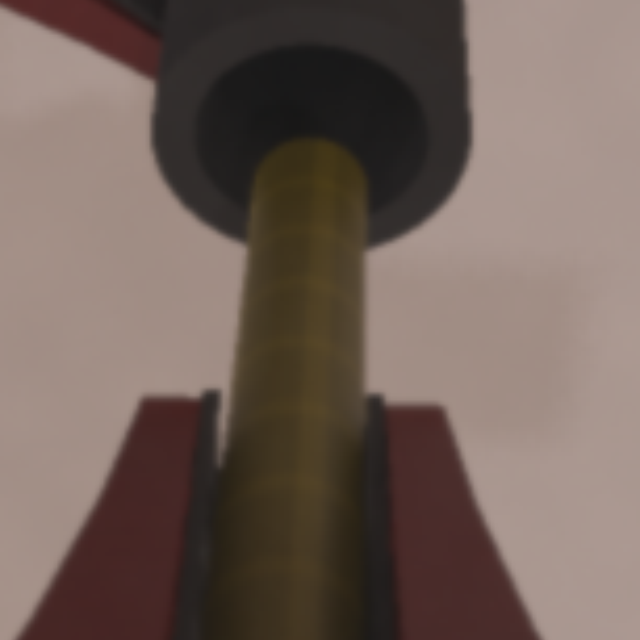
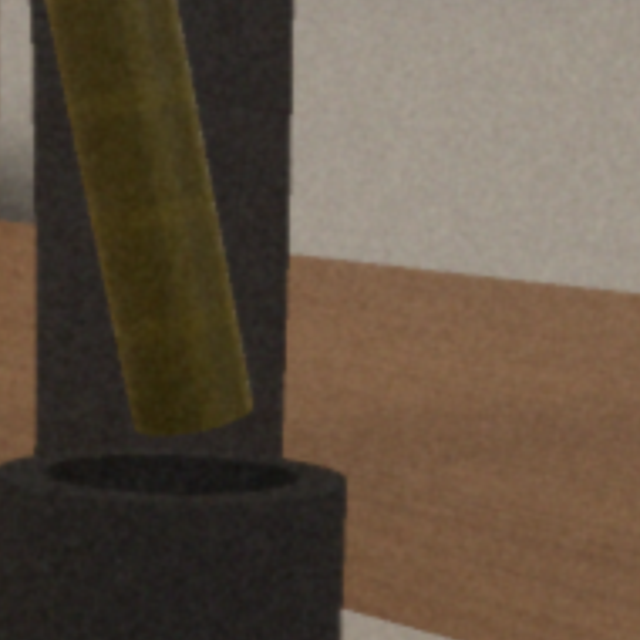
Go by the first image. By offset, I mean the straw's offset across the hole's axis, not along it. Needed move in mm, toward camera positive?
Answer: 1.8 mm

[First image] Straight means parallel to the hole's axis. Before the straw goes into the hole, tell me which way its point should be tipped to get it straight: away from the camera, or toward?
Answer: Toward

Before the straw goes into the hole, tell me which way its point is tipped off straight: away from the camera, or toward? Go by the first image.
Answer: Away

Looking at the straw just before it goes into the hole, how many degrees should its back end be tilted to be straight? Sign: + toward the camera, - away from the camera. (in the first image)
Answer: -15°
